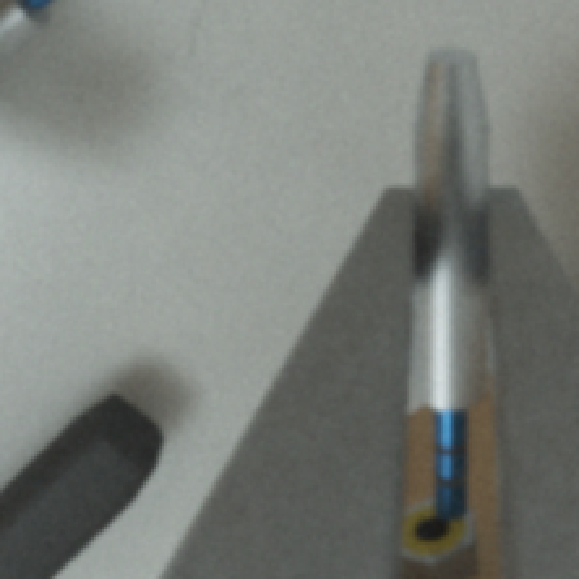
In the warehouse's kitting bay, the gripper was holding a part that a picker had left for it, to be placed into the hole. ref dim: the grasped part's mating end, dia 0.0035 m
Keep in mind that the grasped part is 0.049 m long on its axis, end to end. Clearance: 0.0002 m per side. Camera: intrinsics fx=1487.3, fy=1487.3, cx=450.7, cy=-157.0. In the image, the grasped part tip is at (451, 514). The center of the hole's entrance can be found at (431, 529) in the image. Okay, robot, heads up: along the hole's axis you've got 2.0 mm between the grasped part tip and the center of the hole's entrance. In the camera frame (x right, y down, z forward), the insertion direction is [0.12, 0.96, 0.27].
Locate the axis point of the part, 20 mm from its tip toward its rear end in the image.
(451, 333)
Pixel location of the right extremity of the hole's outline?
(450, 526)
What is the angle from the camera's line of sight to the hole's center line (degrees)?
50.0
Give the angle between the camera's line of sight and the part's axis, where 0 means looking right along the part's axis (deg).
55.1
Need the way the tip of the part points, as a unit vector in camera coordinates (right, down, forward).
[0.00, 0.98, 0.18]
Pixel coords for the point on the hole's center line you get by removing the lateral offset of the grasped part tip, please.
(429, 513)
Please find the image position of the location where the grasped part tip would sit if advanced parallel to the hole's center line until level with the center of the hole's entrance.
(453, 530)
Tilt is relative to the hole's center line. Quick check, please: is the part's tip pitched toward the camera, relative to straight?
Yes
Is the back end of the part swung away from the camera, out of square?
Yes
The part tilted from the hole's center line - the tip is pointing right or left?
Left
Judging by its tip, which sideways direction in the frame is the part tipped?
Left
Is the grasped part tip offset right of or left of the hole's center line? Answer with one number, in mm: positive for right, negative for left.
+2.2
